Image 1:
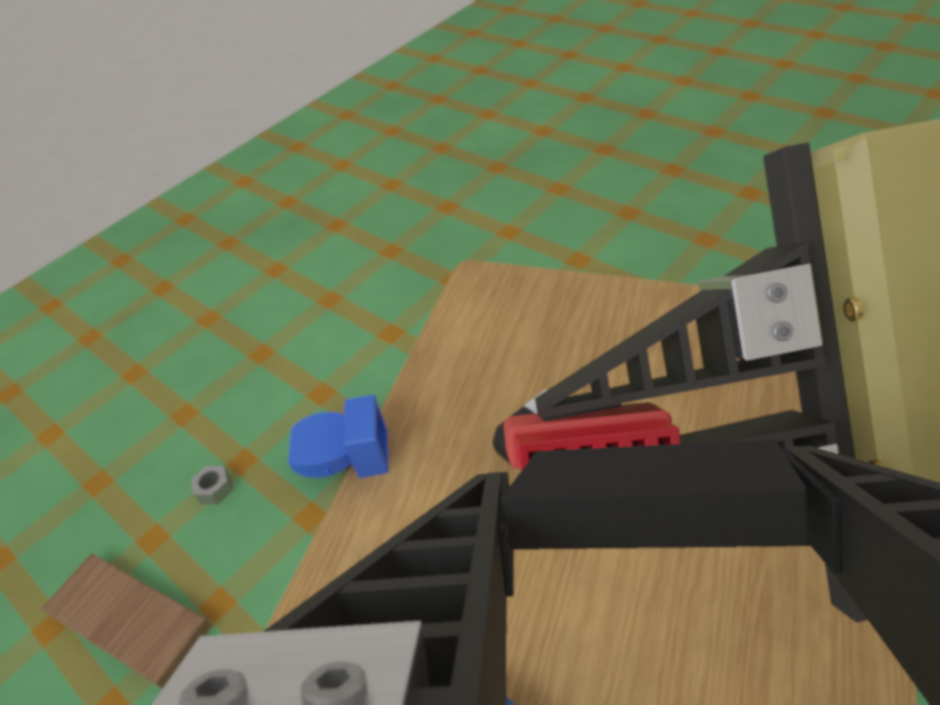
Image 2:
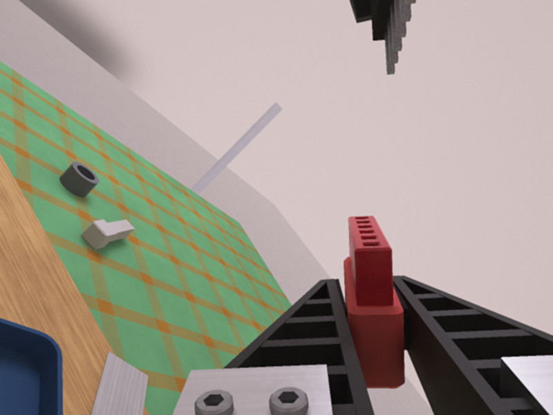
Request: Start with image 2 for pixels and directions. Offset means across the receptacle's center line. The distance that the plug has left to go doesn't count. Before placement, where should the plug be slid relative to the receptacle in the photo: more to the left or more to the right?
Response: It should be slid more to the left.

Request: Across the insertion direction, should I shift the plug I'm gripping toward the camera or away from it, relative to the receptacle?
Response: I should shift it away from the camera.

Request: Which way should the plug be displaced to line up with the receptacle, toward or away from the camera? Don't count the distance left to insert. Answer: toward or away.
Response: away

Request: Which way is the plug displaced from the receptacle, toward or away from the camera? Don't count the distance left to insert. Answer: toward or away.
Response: toward

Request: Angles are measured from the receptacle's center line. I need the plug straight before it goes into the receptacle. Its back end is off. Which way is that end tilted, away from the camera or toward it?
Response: Away from the camera.

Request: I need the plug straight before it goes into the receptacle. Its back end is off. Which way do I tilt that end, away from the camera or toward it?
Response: Toward the camera.

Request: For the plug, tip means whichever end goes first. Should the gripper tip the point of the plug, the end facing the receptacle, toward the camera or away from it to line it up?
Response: Away from it
